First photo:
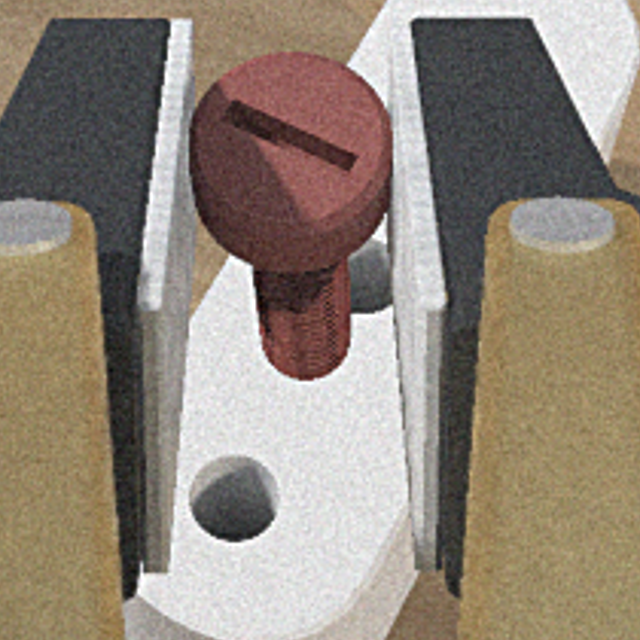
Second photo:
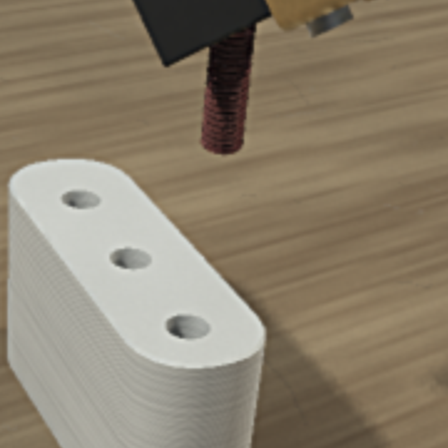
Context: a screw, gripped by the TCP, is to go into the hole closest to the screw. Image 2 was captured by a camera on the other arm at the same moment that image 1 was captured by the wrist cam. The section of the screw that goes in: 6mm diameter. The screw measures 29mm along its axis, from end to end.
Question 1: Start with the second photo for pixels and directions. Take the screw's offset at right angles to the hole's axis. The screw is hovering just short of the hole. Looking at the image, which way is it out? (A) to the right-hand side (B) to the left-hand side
A
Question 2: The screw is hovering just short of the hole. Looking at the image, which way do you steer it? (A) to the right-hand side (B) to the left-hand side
B
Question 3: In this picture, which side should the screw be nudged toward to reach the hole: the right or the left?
It should be nudged toward the left.
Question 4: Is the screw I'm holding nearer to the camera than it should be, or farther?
It's farther than it should be.
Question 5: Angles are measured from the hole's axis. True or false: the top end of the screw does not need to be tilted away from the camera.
False
